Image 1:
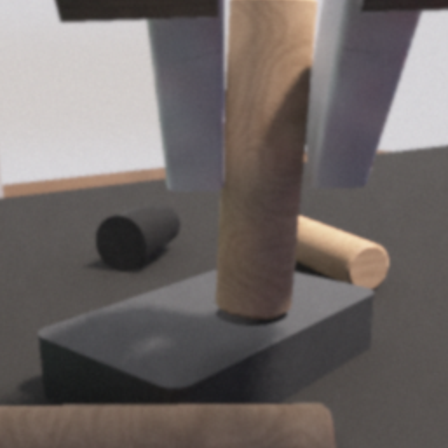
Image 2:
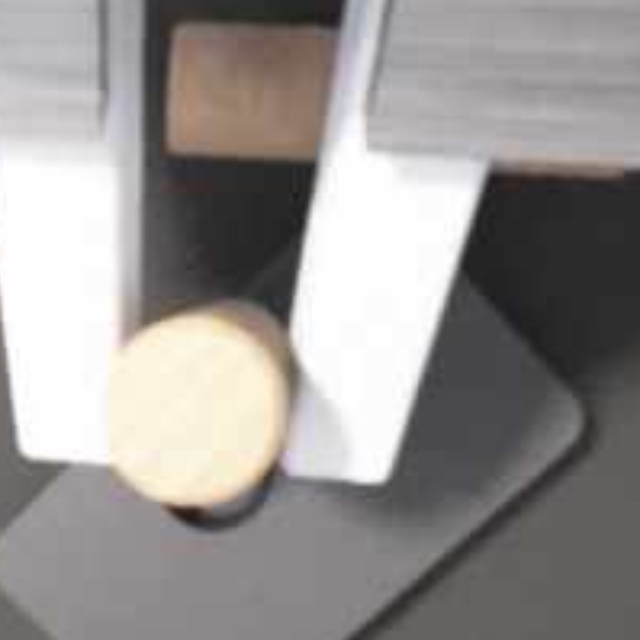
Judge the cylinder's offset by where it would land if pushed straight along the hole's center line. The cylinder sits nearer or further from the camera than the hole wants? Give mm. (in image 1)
Nearer, 17 mm.

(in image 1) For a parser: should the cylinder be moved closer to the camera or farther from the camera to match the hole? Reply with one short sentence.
It should be moved farther from the camera.

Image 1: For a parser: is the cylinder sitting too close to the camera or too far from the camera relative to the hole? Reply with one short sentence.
It is too close to the camera.

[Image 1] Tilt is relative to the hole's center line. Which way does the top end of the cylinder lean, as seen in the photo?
Right

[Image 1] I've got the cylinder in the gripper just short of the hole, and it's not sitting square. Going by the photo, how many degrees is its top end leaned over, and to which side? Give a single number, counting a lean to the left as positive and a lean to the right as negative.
-3.5°

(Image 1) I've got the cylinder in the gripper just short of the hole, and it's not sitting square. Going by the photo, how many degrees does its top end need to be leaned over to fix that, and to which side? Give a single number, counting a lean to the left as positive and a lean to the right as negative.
3.5°
